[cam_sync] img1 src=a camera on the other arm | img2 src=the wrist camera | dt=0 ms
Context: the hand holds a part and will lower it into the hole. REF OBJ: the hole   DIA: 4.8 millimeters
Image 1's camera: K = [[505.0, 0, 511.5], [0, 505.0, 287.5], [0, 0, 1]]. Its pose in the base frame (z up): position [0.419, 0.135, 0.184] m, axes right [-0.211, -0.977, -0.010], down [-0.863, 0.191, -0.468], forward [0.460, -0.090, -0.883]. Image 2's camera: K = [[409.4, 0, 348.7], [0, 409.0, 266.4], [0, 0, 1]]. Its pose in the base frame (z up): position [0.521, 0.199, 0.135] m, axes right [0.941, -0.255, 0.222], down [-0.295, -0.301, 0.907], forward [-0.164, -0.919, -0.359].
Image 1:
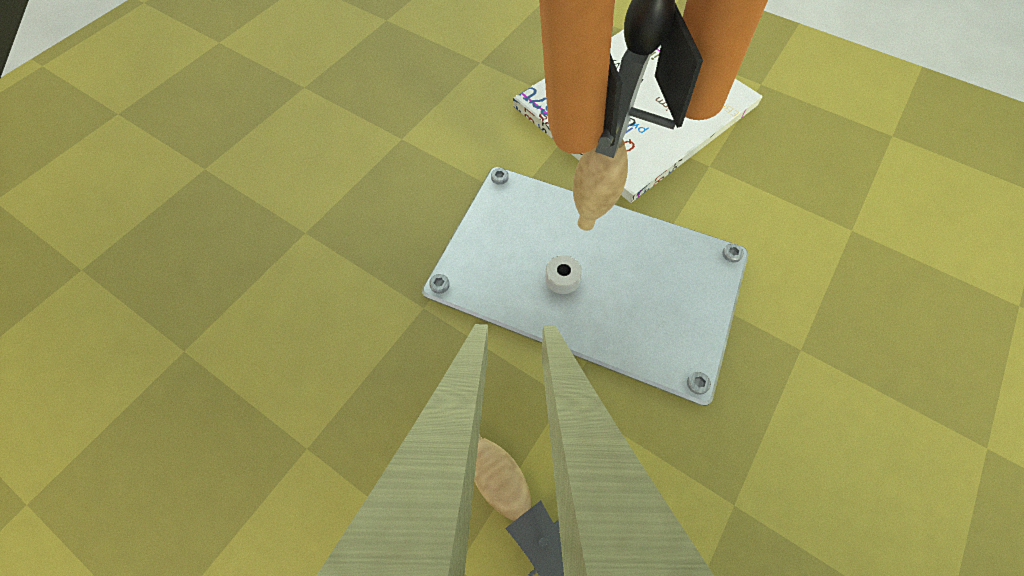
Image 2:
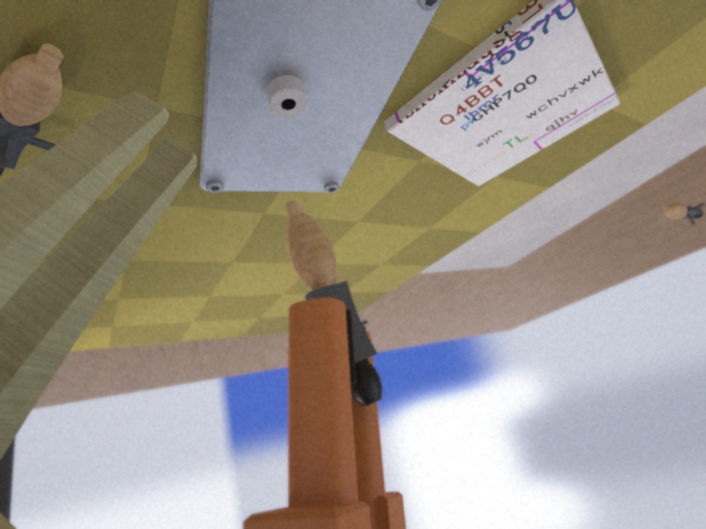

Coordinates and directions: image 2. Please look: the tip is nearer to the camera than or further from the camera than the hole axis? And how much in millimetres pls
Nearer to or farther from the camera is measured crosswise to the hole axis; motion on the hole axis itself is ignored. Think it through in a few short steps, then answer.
Image 2: tip at (291, 203), hole at (288, 104)
Image 1: tip at (585, 224), hole at (563, 270)
Let g be the gap along the axis, d the offset away from image 2's camera, and s the offset to the right in image 2
s ≈ -5.3 mm
In image 2 it looks 26.2 mm out along the axis: 0.72 g + 0.69 d + 0.02 s = 26.2
In image 1 it looks 3.7 mm across the axis (right is positive): 0.99 d - 0.13 s = 3.7
Solving: g = 33.6 mm, d = 3.0 mm
Answer: 3.0 mm further

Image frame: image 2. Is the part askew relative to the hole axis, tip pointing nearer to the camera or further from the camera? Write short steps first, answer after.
If it were straight, the part would be seen about 59° from end-on
It's seen about 65° from end-on
Its tail end leans 65 - 59 = 6° further from the camera, so its tip points nearer to the camera
Answer: Nearer

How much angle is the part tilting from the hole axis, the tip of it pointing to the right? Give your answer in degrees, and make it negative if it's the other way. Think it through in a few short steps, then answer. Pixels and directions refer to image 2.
Tip at (291, 203)
50 mm back along its center line: (358, 369)
If it were straight, that would be at (326, 378)
The difference has a component of 33.4 px to the right
At about 3.99 px/mm, that's 33.4 / 3.99 = 8.4 mm
Its tail end leans asin(8.4 / 50) = 10° that way, so its tip points to the left
Answer: -10
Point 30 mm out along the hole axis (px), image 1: (572, 216)
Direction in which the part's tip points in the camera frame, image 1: [-0.10, 0.60, 0.79]
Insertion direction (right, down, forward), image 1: [0.01, 0.47, 0.88]
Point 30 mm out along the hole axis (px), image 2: (306, 184)
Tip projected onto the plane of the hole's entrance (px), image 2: (273, 114)
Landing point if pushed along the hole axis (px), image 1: (573, 284)

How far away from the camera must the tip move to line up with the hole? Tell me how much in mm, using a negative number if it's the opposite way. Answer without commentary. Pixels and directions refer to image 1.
4.7

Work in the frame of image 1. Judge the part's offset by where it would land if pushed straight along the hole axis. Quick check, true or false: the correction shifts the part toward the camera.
False
